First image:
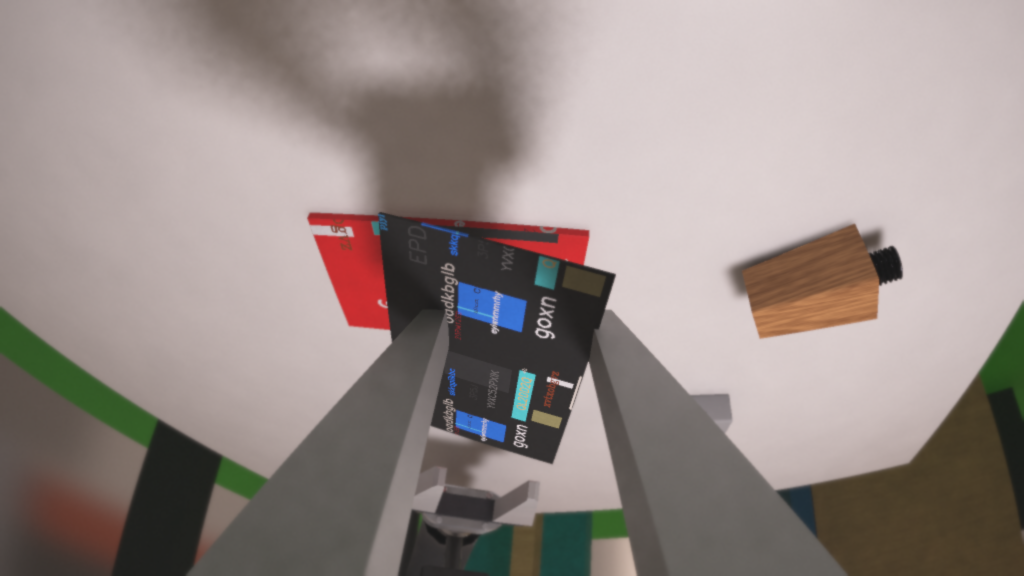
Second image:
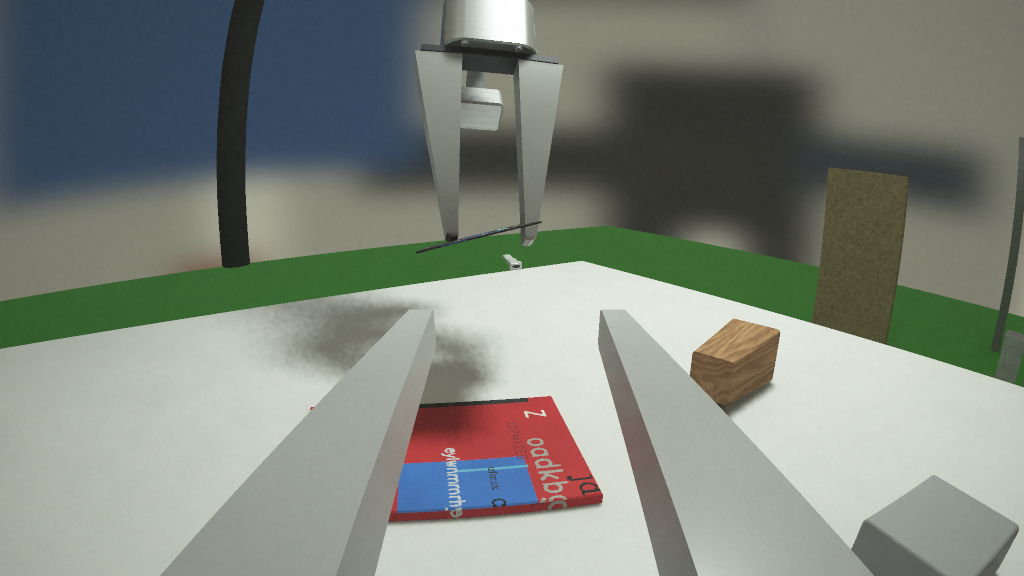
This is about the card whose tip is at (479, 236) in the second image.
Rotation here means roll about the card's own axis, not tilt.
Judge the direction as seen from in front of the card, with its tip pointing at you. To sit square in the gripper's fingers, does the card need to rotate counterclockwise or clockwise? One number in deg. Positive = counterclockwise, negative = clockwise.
-16

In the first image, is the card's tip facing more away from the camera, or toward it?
Away
